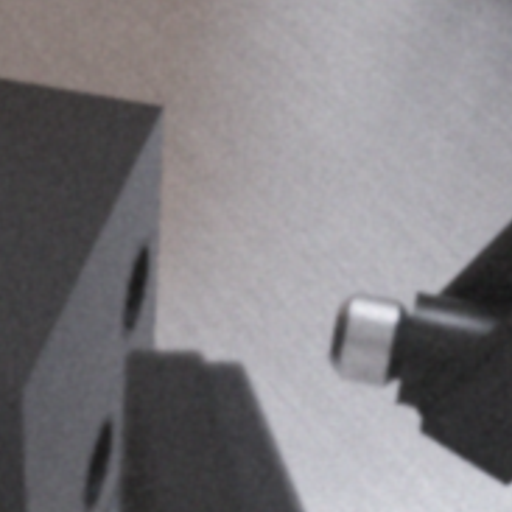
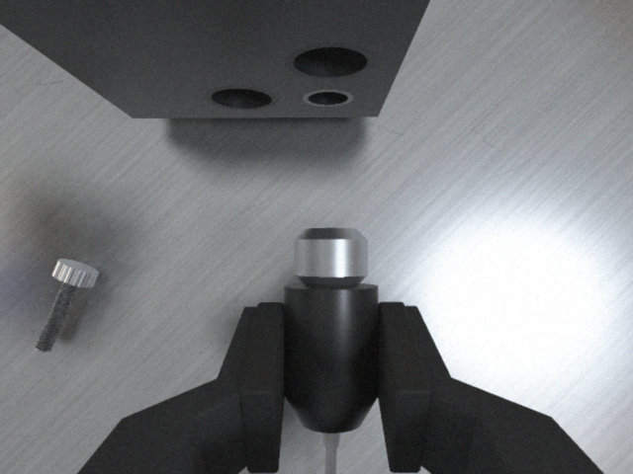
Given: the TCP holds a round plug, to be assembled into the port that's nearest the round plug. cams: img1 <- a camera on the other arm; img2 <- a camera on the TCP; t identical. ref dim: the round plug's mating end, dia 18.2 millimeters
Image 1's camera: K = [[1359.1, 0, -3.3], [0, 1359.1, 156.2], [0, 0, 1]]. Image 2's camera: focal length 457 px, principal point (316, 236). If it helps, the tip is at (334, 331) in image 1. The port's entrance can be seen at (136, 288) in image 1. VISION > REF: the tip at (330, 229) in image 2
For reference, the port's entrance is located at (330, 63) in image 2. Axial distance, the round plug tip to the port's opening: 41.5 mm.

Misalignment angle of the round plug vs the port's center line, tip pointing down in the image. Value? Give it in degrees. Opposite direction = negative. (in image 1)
0
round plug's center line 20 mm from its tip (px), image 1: (436, 354)
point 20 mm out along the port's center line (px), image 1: (229, 309)
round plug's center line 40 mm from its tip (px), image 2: (331, 392)
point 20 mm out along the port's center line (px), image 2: (330, 142)
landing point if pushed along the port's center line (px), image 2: (330, 63)
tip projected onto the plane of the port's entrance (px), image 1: (136, 289)
